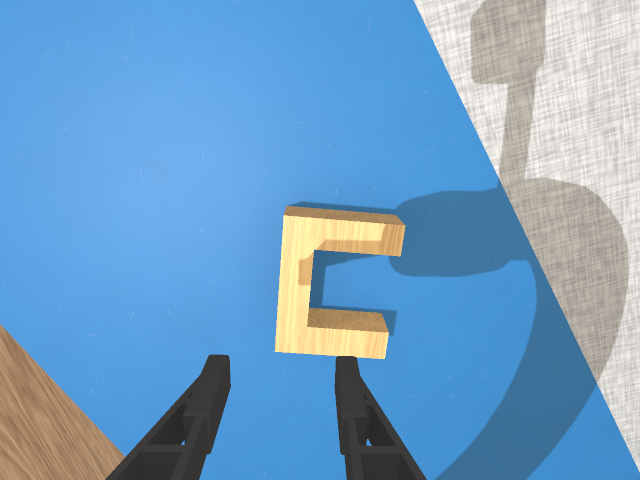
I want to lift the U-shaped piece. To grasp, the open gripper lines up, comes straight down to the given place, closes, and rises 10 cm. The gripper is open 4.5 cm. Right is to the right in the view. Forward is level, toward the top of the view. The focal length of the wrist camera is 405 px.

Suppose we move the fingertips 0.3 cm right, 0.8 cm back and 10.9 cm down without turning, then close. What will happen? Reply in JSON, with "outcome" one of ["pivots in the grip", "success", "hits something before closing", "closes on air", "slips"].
{"outcome": "success"}

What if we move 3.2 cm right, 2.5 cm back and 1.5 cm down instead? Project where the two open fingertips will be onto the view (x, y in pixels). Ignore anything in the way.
[305, 396] and [397, 397]

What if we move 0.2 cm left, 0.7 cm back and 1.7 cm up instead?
[217, 412] and [331, 413]

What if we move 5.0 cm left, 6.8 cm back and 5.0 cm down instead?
[169, 422] and [246, 423]

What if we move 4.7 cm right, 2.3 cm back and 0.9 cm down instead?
[337, 400] and [432, 401]
